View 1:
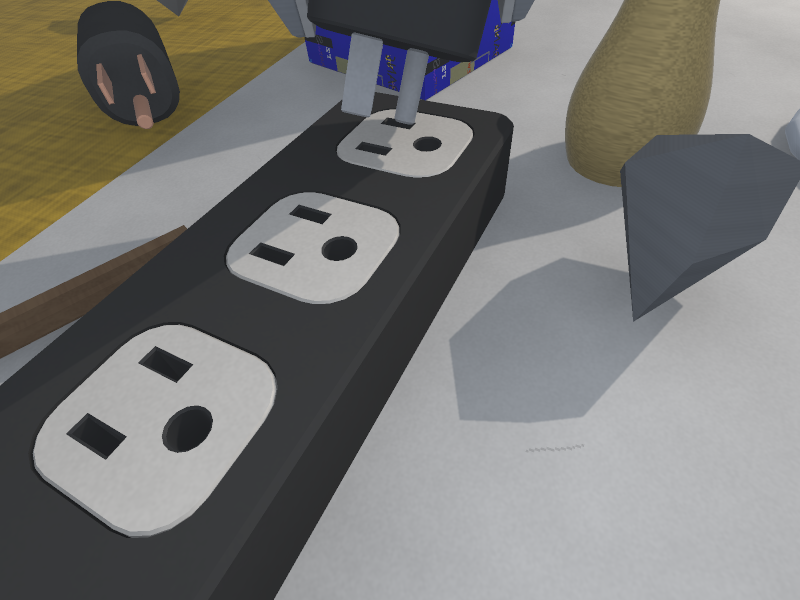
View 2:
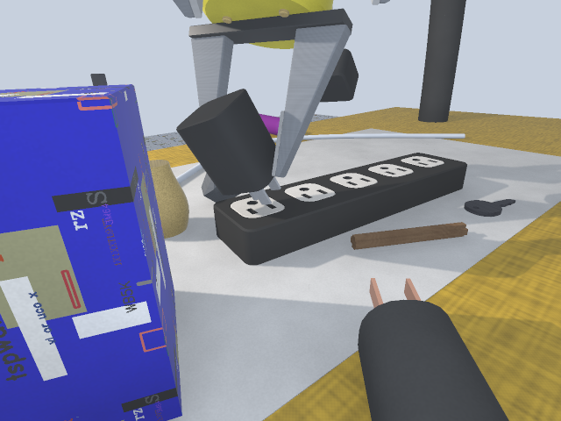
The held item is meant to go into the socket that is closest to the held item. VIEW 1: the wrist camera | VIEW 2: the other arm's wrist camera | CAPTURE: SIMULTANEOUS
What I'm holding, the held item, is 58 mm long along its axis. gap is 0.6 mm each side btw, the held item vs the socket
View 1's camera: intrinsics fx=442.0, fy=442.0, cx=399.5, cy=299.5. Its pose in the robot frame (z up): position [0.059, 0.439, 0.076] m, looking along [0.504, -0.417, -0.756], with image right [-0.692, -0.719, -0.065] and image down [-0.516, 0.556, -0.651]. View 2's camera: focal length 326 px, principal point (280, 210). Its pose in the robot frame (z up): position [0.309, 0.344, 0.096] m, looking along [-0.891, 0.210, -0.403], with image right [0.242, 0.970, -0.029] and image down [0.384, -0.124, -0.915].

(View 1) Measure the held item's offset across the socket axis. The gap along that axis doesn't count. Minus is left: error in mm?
-6 mm
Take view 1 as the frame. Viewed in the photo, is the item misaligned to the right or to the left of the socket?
Left
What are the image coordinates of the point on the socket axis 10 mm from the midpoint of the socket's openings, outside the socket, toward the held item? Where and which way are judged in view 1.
(402, 97)
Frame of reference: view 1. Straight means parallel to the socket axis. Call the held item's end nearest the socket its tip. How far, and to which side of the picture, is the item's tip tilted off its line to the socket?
17° to the left
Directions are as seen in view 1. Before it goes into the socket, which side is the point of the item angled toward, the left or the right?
It's angled toward the left.
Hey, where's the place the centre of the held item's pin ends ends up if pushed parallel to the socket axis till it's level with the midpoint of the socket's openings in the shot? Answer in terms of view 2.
(265, 207)
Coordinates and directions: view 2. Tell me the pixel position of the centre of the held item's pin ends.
(265, 197)
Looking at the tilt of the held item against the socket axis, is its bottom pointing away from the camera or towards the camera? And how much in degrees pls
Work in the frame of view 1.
Towards, 22 deg
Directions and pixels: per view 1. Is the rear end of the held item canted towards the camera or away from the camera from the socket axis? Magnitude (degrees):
Away, 22 deg
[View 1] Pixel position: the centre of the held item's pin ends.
(379, 117)
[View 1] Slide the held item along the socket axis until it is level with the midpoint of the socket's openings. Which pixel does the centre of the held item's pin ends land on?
(381, 141)
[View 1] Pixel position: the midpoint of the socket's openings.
(405, 139)
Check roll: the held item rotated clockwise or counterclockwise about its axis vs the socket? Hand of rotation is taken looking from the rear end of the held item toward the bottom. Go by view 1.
Counterclockwise
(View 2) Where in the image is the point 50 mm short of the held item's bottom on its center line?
(218, 122)
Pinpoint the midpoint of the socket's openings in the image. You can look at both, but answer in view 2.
(257, 205)
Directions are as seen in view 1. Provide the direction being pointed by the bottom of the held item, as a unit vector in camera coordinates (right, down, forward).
[-0.21, 0.87, 0.45]
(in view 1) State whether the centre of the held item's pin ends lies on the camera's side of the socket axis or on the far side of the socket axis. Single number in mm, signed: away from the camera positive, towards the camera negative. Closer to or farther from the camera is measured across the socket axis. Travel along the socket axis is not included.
0
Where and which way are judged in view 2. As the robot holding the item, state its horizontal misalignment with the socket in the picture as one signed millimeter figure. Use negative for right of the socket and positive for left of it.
-5 mm
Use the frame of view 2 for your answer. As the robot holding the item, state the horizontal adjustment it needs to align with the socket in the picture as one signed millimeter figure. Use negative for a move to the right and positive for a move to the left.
+5 mm
